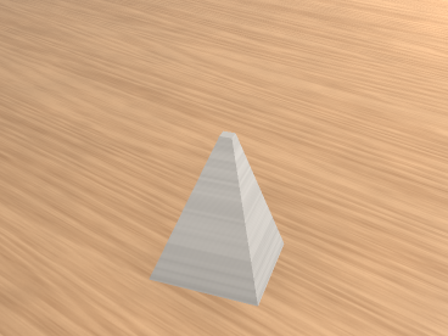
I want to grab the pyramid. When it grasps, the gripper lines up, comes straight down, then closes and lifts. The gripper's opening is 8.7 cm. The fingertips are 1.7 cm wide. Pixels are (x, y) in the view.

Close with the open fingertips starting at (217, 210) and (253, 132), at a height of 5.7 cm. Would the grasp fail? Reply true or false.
false
